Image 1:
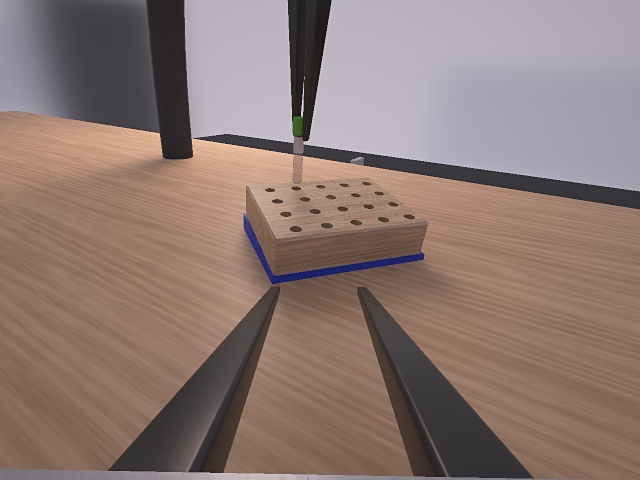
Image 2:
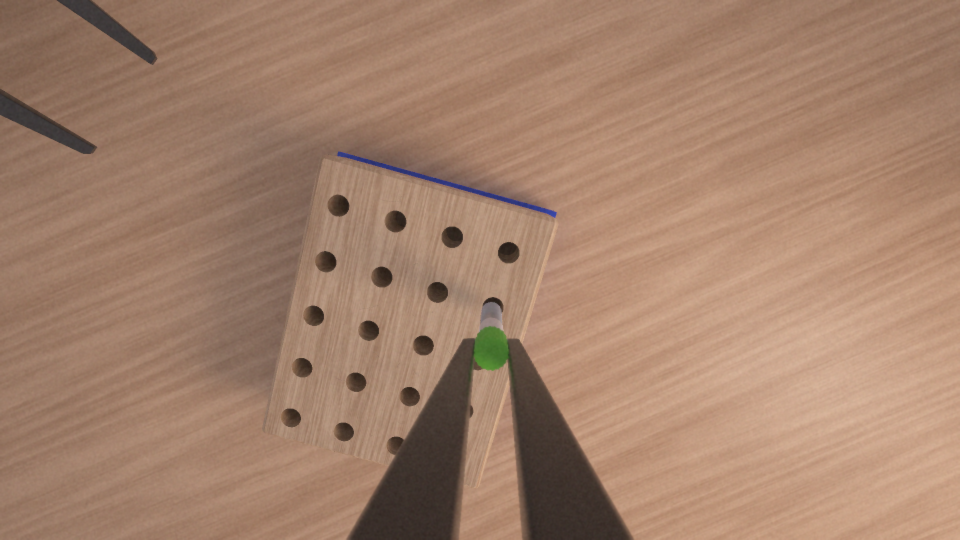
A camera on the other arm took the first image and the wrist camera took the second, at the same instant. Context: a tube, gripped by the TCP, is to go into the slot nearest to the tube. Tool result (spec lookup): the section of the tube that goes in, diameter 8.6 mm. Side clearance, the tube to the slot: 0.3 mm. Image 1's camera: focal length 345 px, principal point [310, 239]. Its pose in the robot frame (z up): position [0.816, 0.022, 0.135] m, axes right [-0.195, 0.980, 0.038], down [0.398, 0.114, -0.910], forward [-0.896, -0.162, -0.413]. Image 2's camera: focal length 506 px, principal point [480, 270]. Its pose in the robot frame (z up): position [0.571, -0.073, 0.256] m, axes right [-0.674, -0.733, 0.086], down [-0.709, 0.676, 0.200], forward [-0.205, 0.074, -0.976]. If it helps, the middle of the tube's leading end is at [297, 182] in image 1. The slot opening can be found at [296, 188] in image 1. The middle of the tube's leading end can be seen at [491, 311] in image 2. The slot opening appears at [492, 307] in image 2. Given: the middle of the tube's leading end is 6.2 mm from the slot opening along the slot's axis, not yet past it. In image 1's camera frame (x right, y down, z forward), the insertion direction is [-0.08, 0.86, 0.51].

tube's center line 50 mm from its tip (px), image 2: [491, 346]
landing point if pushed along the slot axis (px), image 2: [491, 308]
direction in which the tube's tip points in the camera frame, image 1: [-0.06, 0.85, 0.52]
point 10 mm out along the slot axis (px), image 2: [493, 313]
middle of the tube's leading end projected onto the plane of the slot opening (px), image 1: [296, 188]
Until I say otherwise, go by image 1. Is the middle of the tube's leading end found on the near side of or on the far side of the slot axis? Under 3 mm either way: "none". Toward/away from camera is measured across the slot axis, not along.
none
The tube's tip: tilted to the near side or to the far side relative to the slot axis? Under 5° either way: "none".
none
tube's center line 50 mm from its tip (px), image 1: [299, 126]
